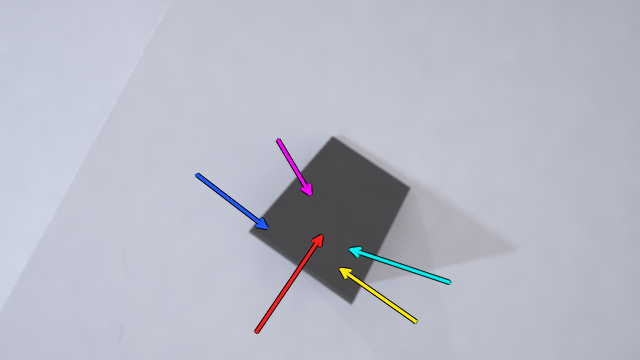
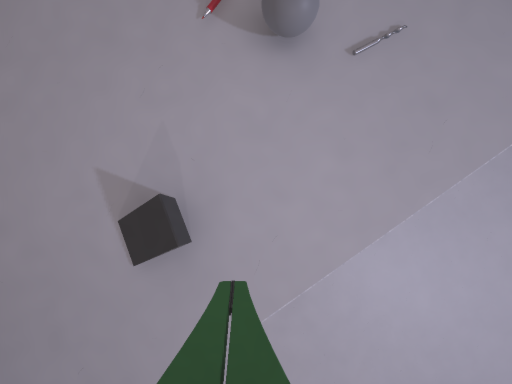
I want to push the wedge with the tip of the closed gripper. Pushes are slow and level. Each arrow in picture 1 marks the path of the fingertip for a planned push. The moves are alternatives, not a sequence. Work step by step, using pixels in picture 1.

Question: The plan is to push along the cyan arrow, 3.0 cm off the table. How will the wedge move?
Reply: Center of mass: (328, 224)
Path: (449, 282) to (351, 249)
Looking along the push, its line passes 0.9 cm left of the center of mass.
Pushing on the left turns it clockwise.
Answer: It slides, and turns clockwise by about 15° (seen from above).

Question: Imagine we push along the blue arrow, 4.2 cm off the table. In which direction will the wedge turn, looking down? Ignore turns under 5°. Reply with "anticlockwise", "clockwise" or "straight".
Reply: Center of mass: (328, 224)
Path: (197, 175) to (265, 227)
Looking along the push, its line passes 2.0 cm right of the center of mass.
Pushing on the right turns it counterclockwise.
Answer: anticlockwise
